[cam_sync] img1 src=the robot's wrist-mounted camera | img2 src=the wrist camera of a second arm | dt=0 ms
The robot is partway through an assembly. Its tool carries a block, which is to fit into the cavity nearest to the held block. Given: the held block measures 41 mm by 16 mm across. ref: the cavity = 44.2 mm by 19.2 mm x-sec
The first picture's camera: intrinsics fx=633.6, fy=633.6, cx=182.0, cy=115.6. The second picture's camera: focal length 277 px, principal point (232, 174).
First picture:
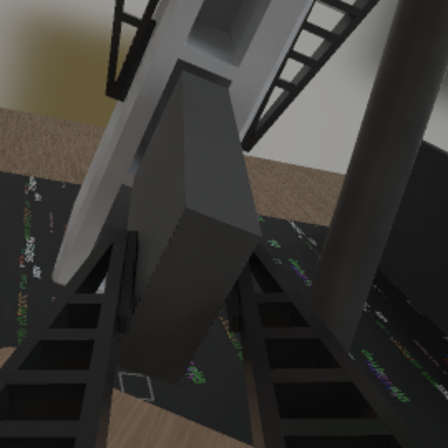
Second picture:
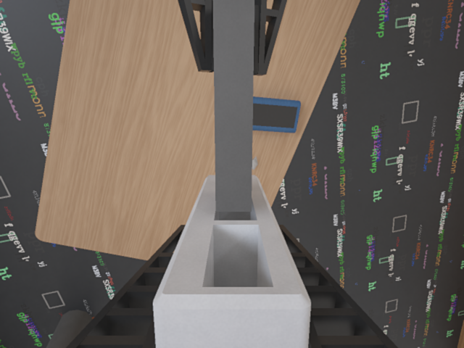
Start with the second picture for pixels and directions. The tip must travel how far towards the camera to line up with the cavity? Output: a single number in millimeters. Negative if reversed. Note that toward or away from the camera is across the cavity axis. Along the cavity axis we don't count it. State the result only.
1
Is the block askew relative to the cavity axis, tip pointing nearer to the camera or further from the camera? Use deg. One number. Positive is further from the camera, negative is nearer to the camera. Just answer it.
0
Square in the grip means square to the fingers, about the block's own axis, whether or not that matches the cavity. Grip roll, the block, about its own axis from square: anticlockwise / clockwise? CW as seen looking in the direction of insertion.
Clockwise
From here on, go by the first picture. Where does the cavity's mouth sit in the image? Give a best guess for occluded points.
(178, 127)
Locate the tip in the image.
(180, 133)
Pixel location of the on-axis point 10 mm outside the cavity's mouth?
(178, 139)
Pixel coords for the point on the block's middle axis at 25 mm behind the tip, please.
(180, 166)
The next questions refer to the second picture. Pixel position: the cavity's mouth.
(235, 204)
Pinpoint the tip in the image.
(233, 198)
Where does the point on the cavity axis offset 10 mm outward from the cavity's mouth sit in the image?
(235, 186)
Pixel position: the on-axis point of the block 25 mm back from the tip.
(233, 150)
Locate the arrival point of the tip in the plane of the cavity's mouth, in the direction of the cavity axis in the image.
(233, 204)
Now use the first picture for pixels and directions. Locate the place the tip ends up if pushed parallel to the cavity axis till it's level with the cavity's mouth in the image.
(180, 129)
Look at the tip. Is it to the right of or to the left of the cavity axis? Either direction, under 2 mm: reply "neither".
neither
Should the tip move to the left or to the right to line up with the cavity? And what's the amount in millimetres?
1 mm left
